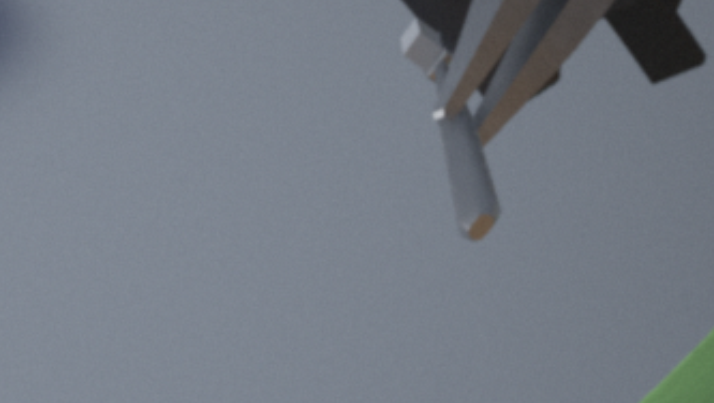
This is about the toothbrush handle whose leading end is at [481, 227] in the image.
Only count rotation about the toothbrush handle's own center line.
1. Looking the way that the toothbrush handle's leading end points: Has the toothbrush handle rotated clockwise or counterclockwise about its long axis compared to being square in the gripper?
clockwise
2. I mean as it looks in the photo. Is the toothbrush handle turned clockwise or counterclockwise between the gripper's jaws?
counterclockwise
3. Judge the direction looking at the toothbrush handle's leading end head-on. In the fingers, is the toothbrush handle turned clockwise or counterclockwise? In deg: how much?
13 degrees counterclockwise
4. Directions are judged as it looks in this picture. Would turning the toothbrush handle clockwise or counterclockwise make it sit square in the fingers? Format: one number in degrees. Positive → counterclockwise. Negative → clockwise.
-13
